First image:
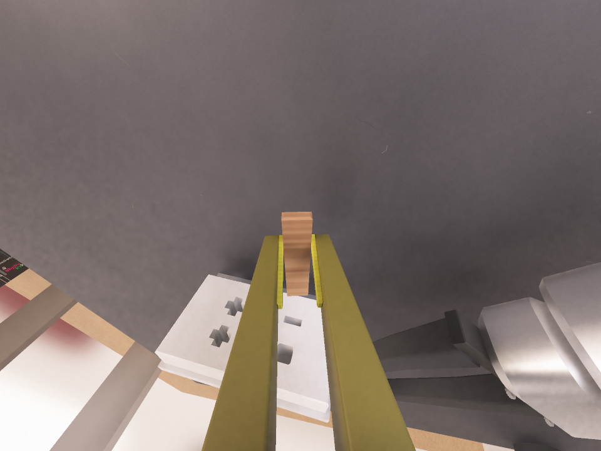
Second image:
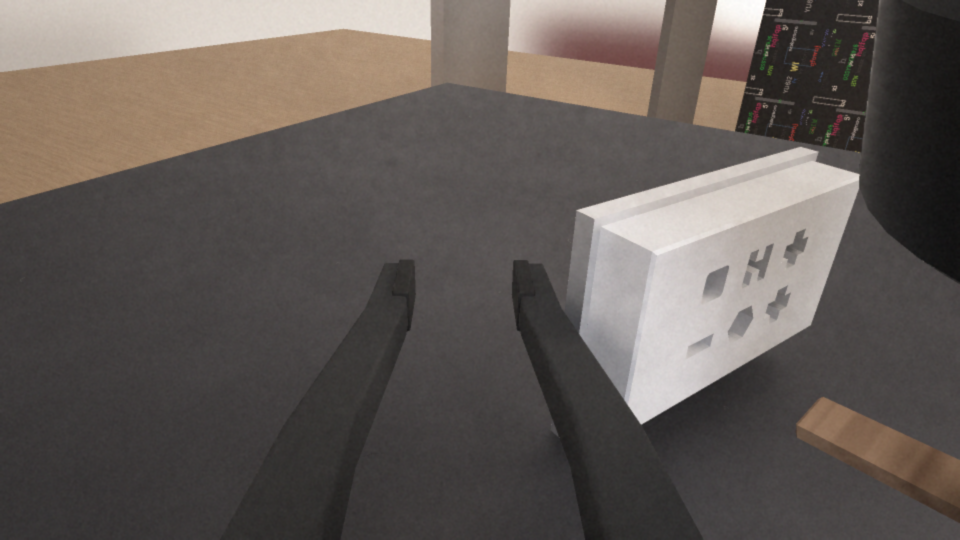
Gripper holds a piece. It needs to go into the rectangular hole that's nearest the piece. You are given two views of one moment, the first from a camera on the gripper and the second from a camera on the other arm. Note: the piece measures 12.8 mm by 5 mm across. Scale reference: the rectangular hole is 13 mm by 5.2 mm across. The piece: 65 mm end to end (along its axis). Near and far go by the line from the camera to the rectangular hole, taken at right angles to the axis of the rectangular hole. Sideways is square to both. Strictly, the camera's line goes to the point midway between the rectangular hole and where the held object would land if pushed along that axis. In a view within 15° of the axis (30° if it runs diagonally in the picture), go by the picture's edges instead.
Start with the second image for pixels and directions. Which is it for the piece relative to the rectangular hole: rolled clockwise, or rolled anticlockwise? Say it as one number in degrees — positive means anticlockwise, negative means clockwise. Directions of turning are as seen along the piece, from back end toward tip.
+16

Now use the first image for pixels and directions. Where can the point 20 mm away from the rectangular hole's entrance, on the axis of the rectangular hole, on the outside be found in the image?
(293, 306)

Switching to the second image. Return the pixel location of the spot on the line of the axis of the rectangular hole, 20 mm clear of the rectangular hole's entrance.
(756, 380)

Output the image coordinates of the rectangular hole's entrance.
(699, 346)

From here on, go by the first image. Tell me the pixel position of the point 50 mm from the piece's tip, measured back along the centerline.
(297, 239)

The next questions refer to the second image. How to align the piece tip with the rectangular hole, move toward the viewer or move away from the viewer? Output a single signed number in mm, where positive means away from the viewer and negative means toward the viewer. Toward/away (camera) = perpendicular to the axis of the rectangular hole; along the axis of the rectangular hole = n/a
+1.2

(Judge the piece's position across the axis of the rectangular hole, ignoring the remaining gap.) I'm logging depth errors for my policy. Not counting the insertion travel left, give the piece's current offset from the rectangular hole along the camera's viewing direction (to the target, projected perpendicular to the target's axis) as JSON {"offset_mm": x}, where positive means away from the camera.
{"offset_mm": -1.2}

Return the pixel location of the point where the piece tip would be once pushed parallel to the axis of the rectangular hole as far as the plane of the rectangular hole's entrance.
(695, 349)

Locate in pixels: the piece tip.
(806, 415)

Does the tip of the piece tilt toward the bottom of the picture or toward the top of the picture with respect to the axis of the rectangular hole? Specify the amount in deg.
down, 5 degrees

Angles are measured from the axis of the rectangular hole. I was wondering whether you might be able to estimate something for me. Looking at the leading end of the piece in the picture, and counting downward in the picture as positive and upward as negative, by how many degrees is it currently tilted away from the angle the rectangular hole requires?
+5°

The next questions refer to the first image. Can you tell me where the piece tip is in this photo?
(297, 292)

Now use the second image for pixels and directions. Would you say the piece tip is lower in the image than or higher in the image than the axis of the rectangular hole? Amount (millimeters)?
lower, 1.4 mm

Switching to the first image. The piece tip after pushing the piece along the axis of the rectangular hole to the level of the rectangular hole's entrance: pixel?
(295, 321)

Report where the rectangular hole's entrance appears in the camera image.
(292, 321)

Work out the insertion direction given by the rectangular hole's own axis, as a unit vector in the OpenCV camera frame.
[-0.05, 0.76, 0.64]
